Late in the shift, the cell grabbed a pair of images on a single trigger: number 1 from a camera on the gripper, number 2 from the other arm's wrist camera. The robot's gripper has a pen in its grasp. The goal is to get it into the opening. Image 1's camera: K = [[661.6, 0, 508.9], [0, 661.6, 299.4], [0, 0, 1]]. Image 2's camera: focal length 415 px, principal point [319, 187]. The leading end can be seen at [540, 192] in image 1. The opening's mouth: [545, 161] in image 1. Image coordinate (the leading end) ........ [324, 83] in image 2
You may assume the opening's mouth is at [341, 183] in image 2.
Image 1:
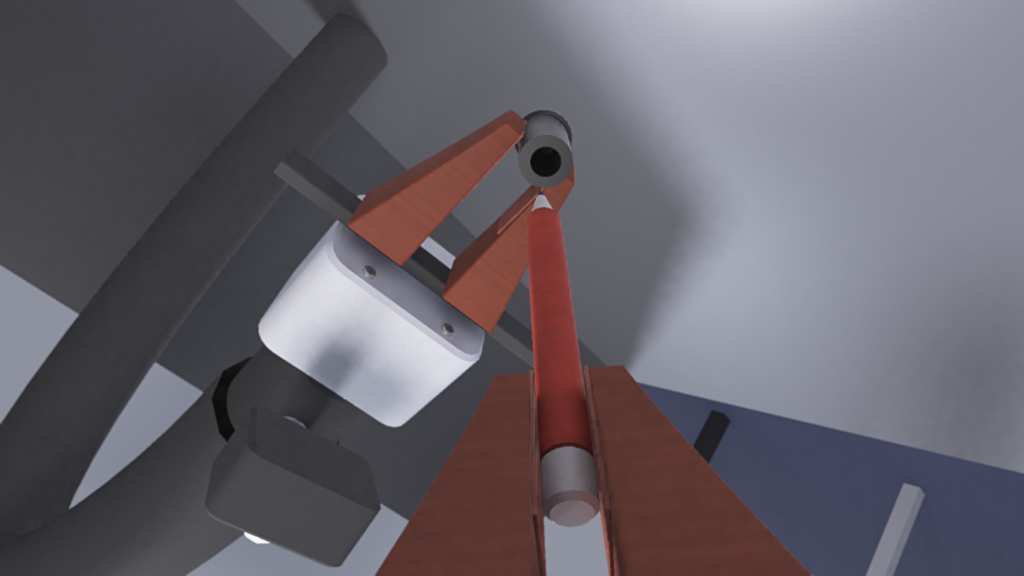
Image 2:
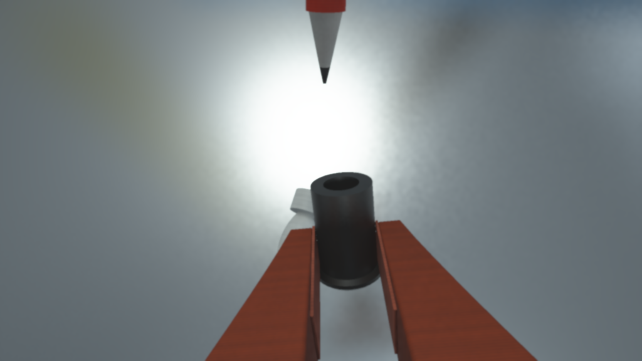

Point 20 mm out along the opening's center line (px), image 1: [548, 183]
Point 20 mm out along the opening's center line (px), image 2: [333, 107]
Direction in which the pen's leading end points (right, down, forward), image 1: [-0.01, -0.61, 0.79]
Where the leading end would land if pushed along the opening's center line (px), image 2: [334, 186]
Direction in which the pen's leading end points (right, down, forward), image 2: [-0.01, 0.88, 0.48]
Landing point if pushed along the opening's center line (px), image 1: [537, 162]

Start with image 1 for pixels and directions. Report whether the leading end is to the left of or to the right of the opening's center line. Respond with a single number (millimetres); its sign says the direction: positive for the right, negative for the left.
-2

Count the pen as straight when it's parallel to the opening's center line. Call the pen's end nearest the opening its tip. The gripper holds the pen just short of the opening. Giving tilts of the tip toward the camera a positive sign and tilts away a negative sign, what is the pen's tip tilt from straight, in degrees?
+9°

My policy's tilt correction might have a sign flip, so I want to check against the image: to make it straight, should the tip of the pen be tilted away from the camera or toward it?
The tip should be tilted away from the camera.
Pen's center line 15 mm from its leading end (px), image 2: [325, 14]

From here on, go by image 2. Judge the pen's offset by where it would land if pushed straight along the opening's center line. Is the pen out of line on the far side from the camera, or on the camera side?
On the camera side, 2 mm.

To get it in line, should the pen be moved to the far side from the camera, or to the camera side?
To the far side from the camera, 2 mm.
